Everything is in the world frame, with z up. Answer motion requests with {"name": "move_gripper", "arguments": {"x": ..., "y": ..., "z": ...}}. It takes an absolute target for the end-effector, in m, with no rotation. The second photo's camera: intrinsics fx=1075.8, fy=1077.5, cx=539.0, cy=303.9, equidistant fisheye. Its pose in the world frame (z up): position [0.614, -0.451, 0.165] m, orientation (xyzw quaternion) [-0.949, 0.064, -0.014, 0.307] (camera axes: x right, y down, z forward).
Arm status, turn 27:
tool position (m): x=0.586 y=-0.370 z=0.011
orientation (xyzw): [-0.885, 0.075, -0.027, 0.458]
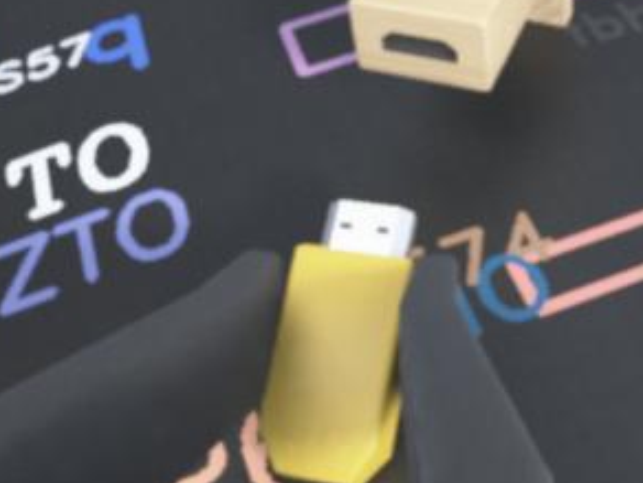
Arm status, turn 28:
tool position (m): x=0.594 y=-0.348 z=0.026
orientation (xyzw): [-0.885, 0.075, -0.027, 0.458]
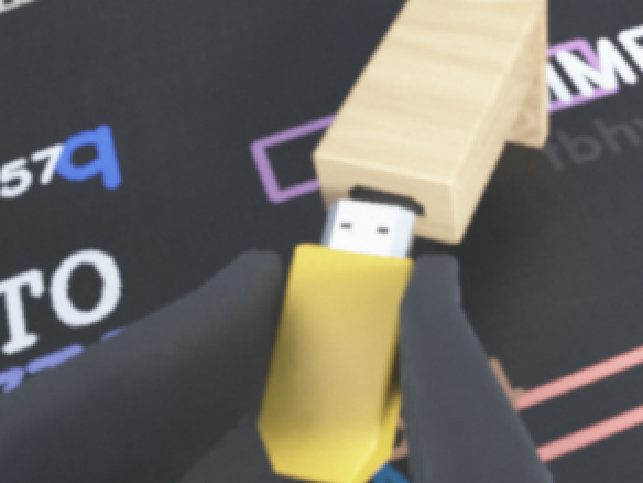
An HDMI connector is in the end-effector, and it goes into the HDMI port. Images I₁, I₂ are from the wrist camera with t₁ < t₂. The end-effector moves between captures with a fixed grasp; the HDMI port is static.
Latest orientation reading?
[-0.885, 0.075, -0.027, 0.458]
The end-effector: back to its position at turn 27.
{"name": "move_gripper", "arguments": {"x": 0.586, "y": -0.370, "z": 0.011}}
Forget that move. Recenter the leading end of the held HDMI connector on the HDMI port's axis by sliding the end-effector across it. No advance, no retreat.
{"name": "move_gripper", "arguments": {"x": 0.593, "y": -0.348, "z": 0.020}}
